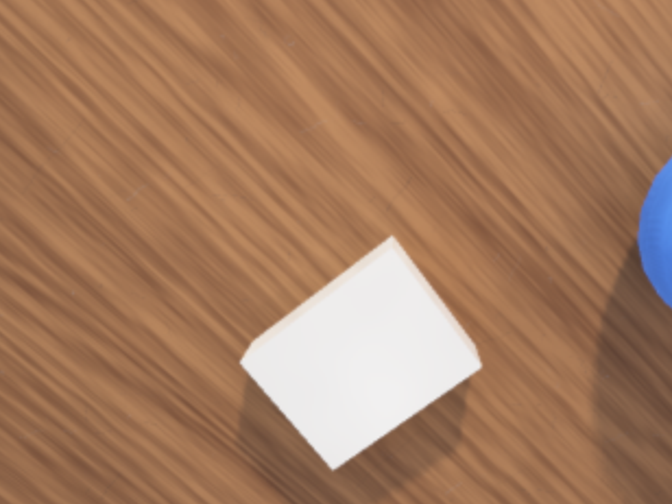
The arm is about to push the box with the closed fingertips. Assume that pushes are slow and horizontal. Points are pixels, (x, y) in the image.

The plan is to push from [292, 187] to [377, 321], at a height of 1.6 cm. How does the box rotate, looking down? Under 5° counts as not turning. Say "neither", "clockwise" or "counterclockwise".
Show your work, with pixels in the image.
In the image, it goes mostly down.
The center of mass is at [362, 353].
The push's line passes right of the center of mass.
Pushing down, right of the center of mass, turns it clockwise.
Answer: clockwise
